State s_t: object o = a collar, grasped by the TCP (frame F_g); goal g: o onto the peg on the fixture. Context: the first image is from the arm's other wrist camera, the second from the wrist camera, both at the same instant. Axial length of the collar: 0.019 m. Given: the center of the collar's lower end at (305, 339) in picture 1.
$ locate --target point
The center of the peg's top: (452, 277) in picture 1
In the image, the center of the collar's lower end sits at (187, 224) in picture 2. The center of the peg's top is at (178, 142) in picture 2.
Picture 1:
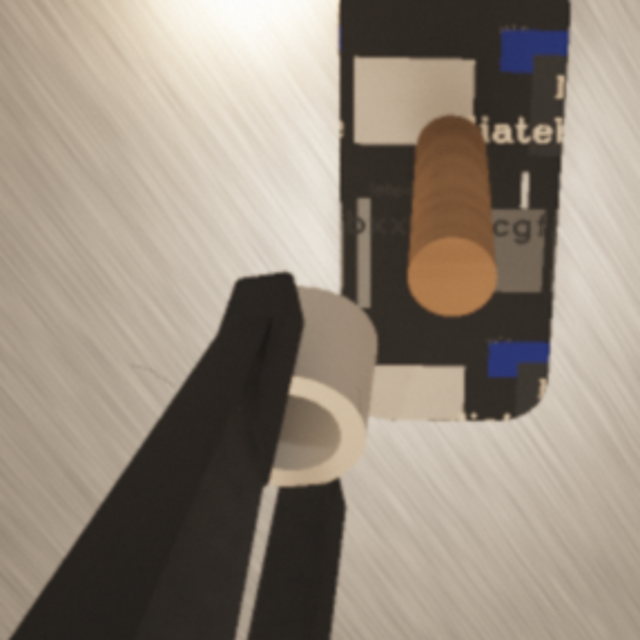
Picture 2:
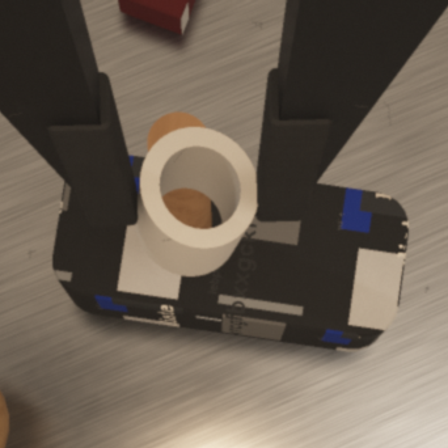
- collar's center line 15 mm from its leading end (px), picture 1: (290, 413)
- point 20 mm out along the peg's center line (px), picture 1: (453, 347)
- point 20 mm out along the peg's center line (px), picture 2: (172, 87)
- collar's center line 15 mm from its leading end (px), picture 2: (197, 195)
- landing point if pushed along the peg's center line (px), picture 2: (189, 242)
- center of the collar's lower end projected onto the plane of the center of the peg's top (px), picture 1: (312, 306)

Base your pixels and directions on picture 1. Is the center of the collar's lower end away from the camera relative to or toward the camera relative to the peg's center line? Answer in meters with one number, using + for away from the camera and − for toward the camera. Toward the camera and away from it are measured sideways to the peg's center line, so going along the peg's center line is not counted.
0.0080

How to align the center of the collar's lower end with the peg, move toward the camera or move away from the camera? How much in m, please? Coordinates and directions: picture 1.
toward, 0.0080 m

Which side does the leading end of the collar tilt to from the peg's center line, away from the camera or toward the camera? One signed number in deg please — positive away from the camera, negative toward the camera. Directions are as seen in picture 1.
-11

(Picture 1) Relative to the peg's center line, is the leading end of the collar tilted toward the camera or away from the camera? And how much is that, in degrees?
toward, 11 deg

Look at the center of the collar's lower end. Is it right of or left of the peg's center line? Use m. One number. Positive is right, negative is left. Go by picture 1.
-0.0227

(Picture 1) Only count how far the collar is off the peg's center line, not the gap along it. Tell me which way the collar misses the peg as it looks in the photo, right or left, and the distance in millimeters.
Left, 22.7 millimeters

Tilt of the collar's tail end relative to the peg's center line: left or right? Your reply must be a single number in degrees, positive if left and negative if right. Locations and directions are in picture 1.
1
